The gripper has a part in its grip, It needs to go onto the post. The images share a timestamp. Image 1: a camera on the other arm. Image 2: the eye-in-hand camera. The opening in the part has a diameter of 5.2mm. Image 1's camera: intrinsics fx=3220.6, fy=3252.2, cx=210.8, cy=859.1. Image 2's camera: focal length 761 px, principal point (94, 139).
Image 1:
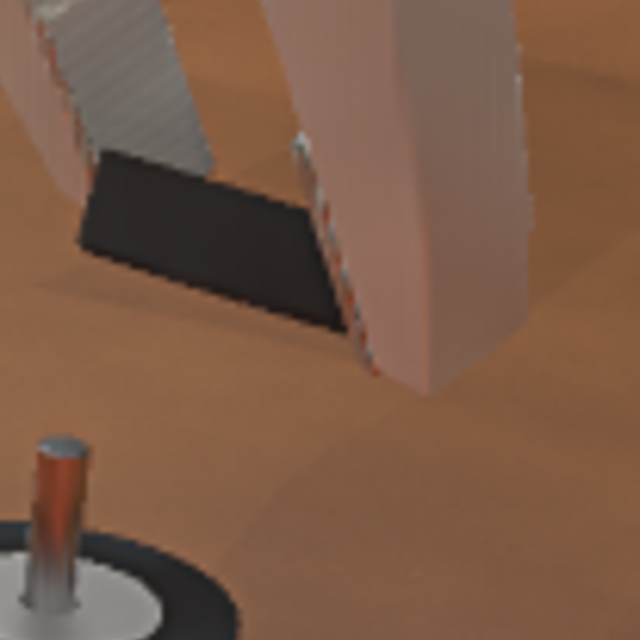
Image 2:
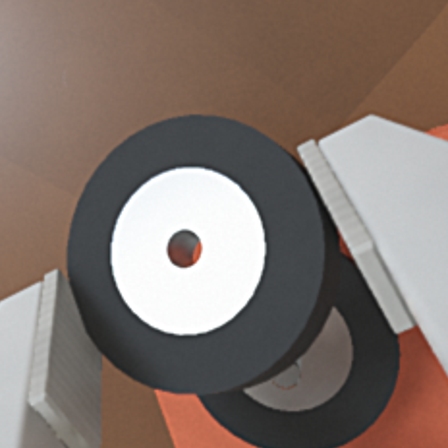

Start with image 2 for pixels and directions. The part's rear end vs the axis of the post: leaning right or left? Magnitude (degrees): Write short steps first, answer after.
Leading end at (211, 256)
10 mm back along its center line: (180, 247)
If it were straight, that would be at (201, 267)
The difference has a component of 21.4 px left
At about 8.14 px/mm, that's 21.4 / 8.14 = 2.6 mm
Its rear end leans asin(2.6 / 10) = 15° that way, so its leading end points right
=> 15° left
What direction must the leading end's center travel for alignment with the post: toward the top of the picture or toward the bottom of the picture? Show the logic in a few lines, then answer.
Leading end at (211, 256), post at (284, 373)
Gap along the axis ≈ 10.2 mm
Pushed straight on, it lands at (219, 247)
Its miss has a component of 122.4 px toward the top of the picture
Scale that way ≈ 6.92 px/mm
Offset = 122.4 / 6.92 = 17.7 mm
=> down
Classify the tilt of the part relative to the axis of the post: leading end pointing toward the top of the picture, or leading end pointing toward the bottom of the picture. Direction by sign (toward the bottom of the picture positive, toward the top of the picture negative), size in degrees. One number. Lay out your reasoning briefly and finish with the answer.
Leading end at (211, 256)
10 mm back along its center line: (180, 247)
If it were straight, that would be at (201, 267)
The difference has a component of 18.4 px toward the top of the picture
At about 8.2 px/mm, that's 18.4 / 8.2 = 2.2 mm
Its rear end leans asin(2.2 / 10) = 13° that way, so its leading end points toward the bottom of the picture
=> 13
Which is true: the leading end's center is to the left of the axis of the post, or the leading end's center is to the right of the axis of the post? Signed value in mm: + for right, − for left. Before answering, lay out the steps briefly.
Leading end at (211, 256), post at (284, 373)
Gap along the axis ≈ 10.2 mm
Pushed straight on, it lands at (219, 247)
Its miss has a component of 65.3 px left
Scale that way ≈ 7.0 px/mm
Offset = 65.3 / 7.0 = 9.3 mm
=> -9.3
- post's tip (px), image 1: (64, 444)
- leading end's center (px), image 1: (259, 306)
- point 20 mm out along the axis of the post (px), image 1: (88, 221)
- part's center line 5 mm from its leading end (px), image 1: (276, 251)
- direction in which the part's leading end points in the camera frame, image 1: [-0.29, 0.94, 0.18]
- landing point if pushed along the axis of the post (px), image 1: (245, 414)
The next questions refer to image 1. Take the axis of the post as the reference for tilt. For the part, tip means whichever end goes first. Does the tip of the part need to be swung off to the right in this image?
Yes.
